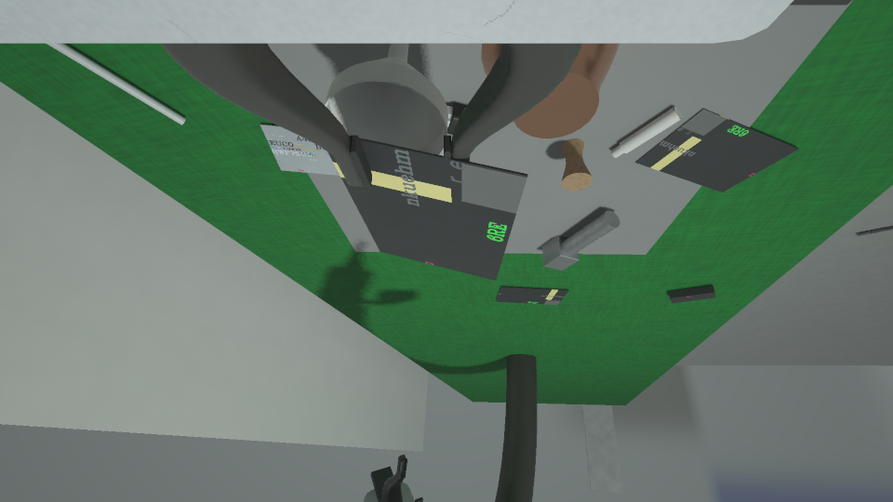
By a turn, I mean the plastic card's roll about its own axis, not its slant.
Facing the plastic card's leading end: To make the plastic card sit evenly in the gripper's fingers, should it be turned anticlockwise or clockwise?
Clockwise

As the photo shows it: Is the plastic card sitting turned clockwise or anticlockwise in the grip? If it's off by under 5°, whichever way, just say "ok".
Clockwise

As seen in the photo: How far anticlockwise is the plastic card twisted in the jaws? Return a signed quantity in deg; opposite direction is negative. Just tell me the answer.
-15

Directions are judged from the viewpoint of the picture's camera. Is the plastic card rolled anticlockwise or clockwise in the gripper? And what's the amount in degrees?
15° clockwise
